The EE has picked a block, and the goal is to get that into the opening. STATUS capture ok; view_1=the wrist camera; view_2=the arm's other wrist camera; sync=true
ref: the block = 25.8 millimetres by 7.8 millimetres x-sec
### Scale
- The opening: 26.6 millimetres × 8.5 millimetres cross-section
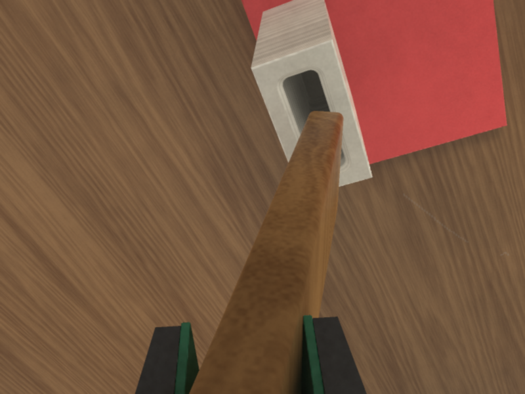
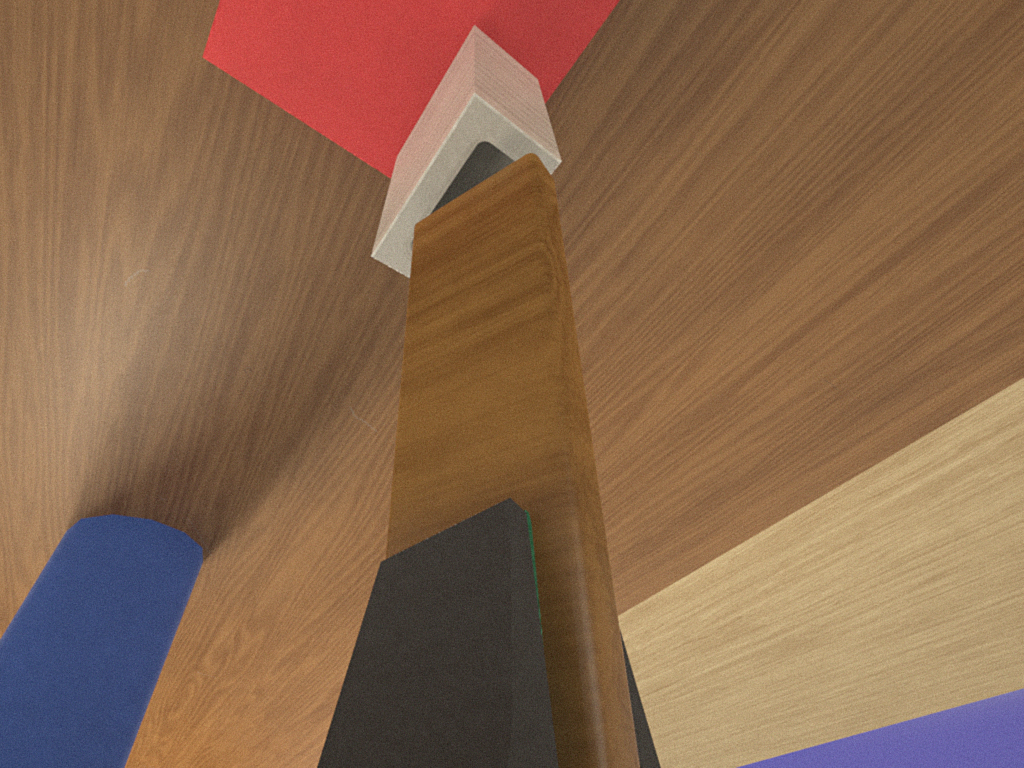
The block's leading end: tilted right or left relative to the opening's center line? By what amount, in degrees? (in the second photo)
0 degrees

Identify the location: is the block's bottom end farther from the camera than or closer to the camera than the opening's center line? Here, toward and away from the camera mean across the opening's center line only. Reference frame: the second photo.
closer

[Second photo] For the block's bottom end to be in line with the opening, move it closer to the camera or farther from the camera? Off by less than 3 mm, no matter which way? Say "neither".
farther

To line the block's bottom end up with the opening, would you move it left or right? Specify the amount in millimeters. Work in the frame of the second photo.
left, 3.8 mm

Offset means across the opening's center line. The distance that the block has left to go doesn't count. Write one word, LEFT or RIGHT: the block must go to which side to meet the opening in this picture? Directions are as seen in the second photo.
LEFT

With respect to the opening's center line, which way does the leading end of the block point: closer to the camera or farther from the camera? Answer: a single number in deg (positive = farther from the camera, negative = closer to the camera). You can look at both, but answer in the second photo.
-11

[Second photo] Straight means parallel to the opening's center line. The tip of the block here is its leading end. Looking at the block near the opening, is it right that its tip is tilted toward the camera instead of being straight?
Yes

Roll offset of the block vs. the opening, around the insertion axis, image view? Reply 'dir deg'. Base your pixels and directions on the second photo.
cw 19

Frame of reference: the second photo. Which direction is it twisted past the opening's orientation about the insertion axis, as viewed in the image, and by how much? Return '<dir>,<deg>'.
clockwise,19
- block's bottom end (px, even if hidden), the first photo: [323, 164]
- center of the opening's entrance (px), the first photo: [315, 126]
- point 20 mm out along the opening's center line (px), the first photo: [319, 169]
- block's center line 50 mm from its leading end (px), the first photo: [287, 301]
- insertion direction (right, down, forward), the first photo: [0.05, -0.56, 0.83]
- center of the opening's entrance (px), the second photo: [461, 212]
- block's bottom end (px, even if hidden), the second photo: [481, 203]
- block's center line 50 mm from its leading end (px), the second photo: [487, 463]
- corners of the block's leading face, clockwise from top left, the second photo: [416, 224], [531, 152], [551, 181], [439, 247]
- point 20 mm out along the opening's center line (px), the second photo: [458, 269]
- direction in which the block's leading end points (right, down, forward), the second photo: [-0.05, -0.83, 0.55]
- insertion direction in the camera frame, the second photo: [-0.05, -0.71, 0.71]
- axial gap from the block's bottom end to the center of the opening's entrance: 7.1 mm
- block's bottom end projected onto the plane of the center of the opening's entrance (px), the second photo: [481, 186]
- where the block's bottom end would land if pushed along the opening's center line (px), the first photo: [322, 149]

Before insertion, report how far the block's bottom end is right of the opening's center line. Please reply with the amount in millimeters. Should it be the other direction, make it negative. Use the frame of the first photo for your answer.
1.1

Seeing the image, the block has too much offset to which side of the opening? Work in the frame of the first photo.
The right

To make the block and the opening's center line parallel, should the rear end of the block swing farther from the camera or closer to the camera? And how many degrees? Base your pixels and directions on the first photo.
farther, 8 degrees
